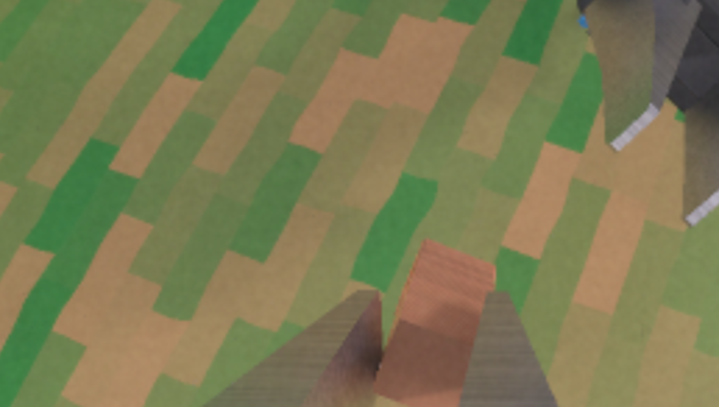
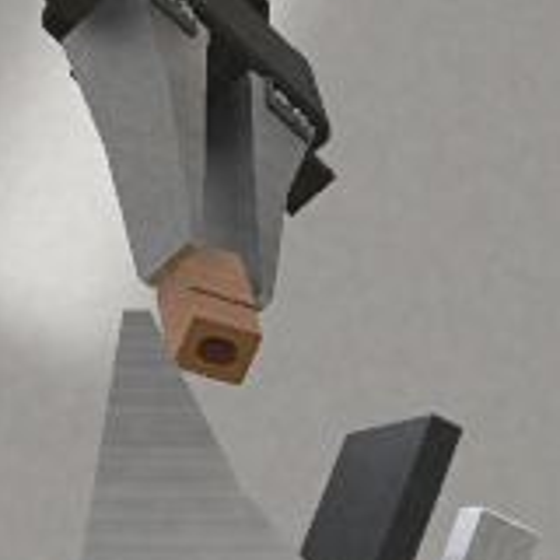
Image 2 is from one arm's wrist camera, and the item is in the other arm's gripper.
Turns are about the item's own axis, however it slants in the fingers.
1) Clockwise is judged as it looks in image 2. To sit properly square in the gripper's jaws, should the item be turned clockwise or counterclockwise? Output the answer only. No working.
clockwise
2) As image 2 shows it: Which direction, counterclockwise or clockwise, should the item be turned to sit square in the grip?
clockwise
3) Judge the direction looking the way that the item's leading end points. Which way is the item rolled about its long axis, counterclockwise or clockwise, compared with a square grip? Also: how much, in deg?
clockwise, 23°
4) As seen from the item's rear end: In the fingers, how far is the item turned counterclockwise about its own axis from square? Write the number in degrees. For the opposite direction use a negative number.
-23
